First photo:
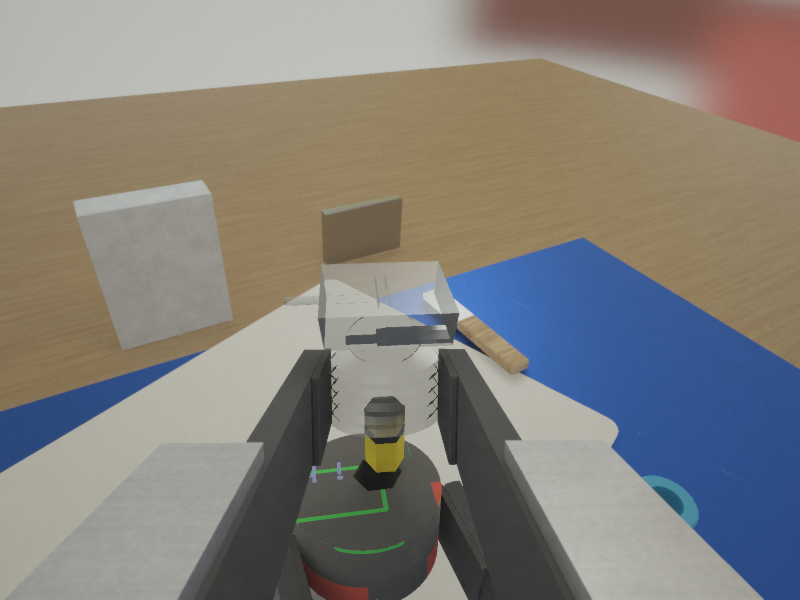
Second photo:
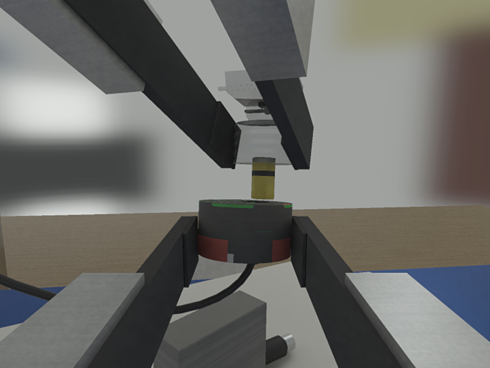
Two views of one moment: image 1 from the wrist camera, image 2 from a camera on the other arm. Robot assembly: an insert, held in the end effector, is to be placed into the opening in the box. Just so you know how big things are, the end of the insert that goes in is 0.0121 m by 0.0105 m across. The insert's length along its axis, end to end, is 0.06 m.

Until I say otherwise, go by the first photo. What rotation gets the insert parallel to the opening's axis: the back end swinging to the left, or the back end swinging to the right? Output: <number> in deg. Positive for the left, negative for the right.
0
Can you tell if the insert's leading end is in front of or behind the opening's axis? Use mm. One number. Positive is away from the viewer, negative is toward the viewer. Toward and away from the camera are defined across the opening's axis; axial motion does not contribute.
4
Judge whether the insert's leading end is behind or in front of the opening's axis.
Behind
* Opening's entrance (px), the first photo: [377, 473]
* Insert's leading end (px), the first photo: [384, 460]
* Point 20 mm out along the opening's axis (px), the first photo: [377, 422]
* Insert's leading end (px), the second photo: [262, 199]
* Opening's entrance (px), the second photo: [255, 201]
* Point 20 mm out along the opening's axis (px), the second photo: [256, 161]
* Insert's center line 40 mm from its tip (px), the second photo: [265, 120]
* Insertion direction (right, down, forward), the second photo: [-0.03, 1.00, 0.01]
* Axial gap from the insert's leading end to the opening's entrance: 1 mm
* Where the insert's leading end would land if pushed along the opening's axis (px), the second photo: [262, 201]
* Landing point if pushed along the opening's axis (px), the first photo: [384, 463]
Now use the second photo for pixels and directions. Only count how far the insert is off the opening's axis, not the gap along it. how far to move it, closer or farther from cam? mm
closer, 3 mm
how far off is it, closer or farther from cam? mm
farther, 3 mm
